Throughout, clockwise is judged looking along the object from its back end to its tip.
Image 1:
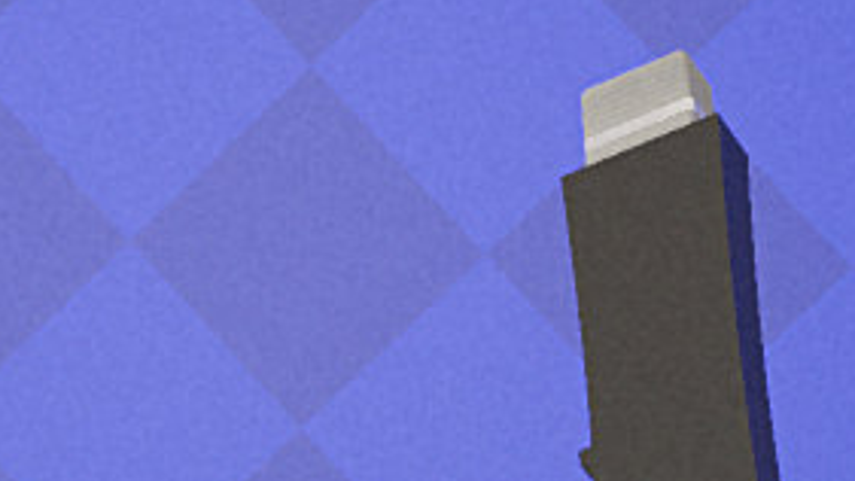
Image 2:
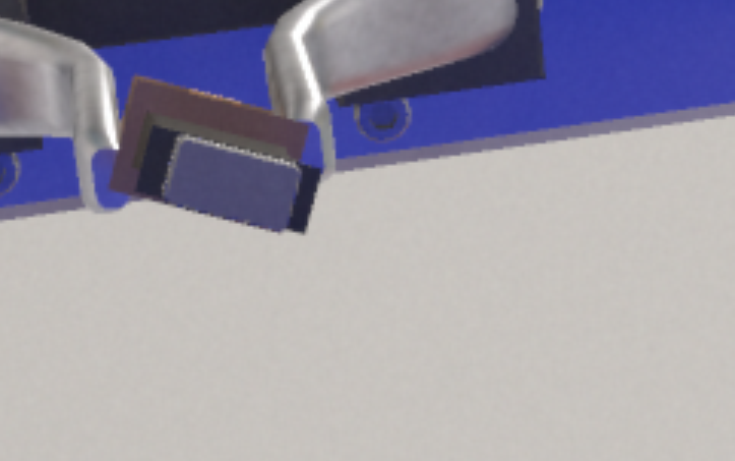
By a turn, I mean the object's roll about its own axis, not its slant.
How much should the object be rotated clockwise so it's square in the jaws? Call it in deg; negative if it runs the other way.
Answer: 23
